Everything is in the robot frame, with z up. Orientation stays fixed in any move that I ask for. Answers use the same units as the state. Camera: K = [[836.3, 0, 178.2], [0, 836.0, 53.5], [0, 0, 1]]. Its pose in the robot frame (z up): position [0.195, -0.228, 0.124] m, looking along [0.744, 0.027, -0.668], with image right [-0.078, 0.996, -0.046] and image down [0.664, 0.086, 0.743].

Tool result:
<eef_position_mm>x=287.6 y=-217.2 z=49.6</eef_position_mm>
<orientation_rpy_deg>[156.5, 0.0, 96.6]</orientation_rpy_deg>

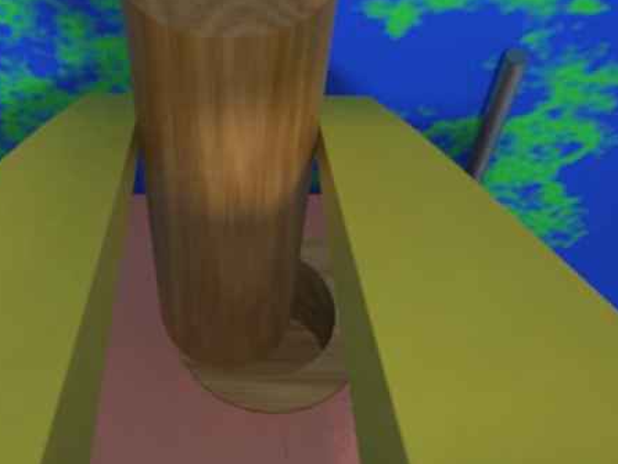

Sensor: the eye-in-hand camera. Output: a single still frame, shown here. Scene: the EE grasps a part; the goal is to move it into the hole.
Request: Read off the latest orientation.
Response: [156.5, 0.0, 96.6]
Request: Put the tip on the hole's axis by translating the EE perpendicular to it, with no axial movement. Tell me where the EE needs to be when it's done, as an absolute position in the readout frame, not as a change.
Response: x=286.4 y=-209.3 z=47.7
